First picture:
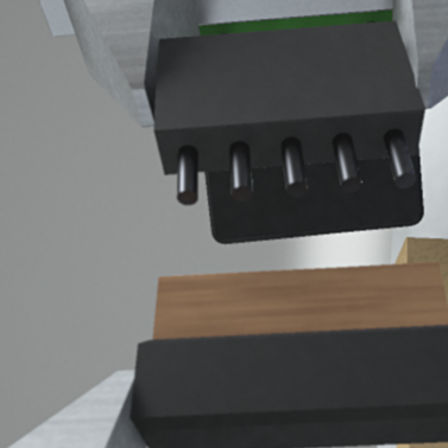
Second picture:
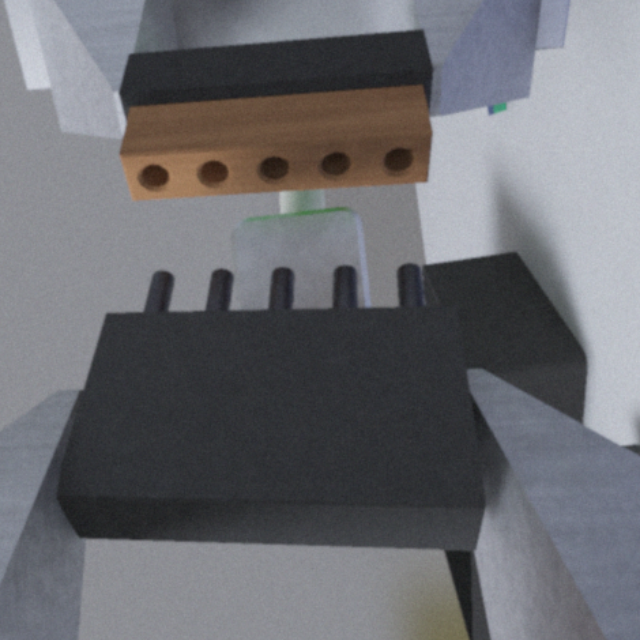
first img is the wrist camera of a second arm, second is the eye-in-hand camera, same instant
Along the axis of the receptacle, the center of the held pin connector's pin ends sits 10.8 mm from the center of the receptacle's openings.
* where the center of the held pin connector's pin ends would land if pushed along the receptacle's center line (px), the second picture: [283, 219]
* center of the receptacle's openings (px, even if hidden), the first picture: [298, 283]
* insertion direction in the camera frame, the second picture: [0.04, -0.75, 0.66]
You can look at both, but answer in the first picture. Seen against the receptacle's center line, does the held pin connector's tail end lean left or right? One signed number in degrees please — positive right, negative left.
-3
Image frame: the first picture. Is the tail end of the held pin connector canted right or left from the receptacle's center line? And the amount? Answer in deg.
left, 3°
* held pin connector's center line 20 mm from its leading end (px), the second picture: [273, 400]
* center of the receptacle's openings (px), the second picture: [274, 170]
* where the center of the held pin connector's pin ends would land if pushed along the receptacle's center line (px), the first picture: [300, 246]
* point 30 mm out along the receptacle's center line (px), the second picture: [272, 352]
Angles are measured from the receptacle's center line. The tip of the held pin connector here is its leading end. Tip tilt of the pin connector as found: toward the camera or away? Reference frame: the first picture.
As found, the tip is tilted 2° toward the camera.
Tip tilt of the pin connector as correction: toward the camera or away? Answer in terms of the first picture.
As correction, the tip should be tilted 2° away from the camera.
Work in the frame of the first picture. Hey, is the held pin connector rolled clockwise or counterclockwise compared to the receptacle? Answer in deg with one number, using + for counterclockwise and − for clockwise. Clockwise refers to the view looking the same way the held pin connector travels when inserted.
1
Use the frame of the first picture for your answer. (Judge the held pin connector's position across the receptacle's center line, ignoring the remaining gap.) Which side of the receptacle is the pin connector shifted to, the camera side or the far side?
The camera side, 8.7 mm.
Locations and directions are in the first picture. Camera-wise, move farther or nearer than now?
Farther
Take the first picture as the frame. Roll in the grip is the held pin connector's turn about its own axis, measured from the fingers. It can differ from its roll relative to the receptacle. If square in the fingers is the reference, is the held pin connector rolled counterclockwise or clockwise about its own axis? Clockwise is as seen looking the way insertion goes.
counterclockwise
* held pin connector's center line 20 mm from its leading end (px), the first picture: [285, 104]
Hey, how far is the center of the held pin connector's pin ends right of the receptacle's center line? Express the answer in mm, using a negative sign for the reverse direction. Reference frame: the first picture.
0.5
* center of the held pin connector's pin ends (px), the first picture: [296, 189]
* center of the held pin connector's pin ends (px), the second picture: [283, 275]
